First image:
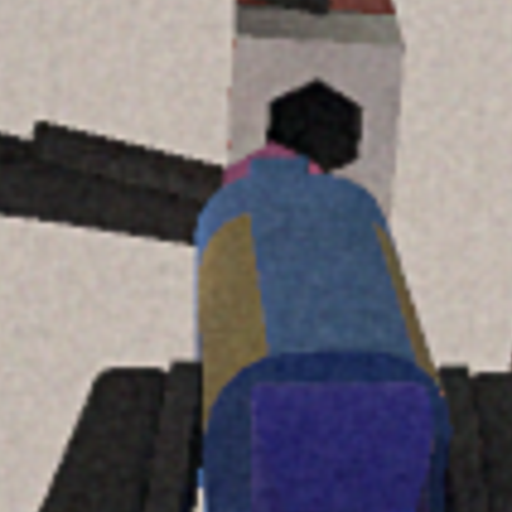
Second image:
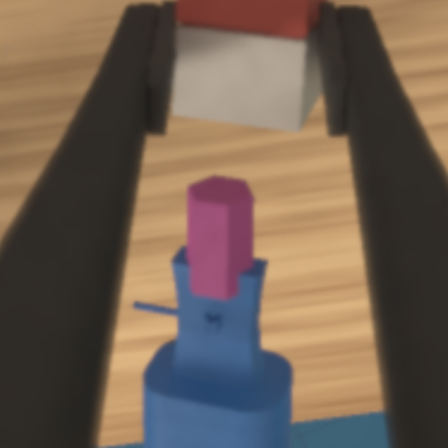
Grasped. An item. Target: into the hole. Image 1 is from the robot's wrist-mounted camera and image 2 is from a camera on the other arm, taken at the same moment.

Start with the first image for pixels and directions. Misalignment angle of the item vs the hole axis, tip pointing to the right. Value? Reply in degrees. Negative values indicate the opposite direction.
-2.5
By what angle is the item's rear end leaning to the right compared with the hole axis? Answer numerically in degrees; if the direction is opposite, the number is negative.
2.5
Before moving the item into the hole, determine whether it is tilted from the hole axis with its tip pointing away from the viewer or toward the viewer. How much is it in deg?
1.1° away
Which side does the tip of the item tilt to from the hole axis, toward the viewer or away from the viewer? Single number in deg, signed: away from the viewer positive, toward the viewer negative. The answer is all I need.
1.1
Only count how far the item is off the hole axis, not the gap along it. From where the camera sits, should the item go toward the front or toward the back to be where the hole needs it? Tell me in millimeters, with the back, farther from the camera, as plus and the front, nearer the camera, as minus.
-2.0 mm
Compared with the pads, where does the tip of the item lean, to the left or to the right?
Left
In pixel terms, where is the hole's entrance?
[314, 130]
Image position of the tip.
[272, 193]
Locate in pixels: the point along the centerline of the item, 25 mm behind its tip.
[289, 293]
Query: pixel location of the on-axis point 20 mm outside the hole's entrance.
[321, 202]
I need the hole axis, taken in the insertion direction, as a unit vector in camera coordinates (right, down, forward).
[-0.09, -0.36, 0.93]
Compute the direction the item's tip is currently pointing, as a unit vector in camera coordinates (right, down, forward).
[-0.13, -0.34, 0.93]
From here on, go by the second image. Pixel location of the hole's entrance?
[250, 103]
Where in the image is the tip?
[220, 189]
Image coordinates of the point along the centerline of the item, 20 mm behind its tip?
[218, 323]
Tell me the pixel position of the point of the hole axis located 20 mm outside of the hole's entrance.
[242, 243]
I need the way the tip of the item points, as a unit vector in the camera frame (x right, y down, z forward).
[0.03, -0.96, -0.28]
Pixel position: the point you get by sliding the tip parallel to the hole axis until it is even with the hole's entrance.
[224, 110]
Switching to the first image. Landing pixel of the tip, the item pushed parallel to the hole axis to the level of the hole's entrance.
[271, 154]
